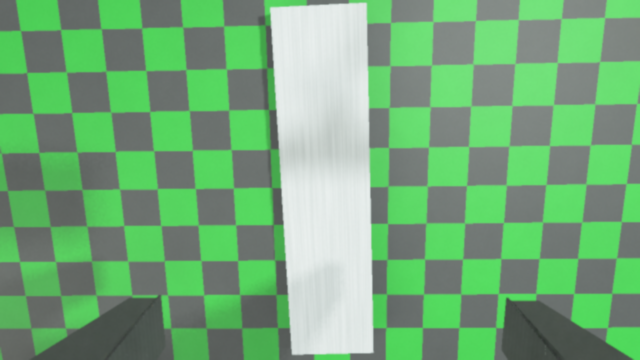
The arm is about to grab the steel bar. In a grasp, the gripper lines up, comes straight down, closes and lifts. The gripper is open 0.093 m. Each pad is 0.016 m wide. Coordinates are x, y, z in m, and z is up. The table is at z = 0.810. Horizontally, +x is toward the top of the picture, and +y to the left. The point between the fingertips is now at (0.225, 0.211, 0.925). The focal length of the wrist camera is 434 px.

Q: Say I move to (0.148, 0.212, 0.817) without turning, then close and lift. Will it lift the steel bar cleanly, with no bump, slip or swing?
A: No
